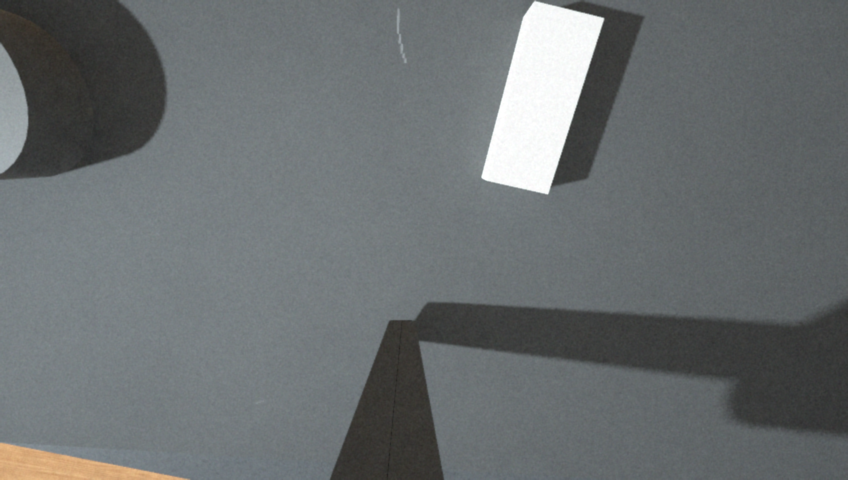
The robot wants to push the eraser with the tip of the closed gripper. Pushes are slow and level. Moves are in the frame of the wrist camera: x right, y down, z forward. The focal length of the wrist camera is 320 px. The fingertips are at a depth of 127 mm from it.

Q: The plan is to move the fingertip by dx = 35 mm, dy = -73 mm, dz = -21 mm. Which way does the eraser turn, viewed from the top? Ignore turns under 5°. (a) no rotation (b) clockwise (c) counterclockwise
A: b

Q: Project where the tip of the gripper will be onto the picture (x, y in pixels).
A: (506, 127)

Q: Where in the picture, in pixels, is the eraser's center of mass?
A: (535, 107)

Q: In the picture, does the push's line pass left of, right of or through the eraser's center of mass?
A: Left of it
